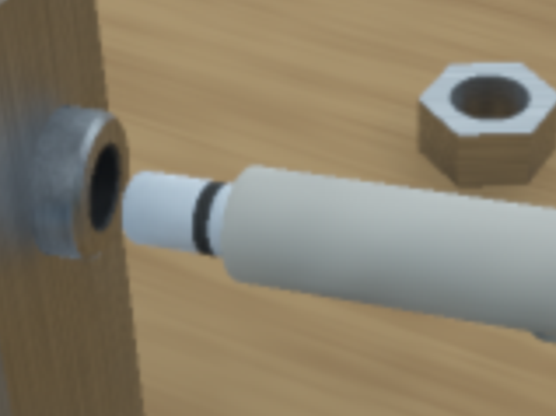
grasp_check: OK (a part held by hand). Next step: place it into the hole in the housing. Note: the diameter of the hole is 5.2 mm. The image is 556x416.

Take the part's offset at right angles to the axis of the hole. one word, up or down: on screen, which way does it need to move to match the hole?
up
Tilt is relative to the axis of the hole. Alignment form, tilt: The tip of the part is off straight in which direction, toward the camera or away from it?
The tip is off straight by 11° away from the camera.
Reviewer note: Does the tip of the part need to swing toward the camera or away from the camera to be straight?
The tip needs to swing 11° toward the camera.
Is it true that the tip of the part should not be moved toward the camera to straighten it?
No
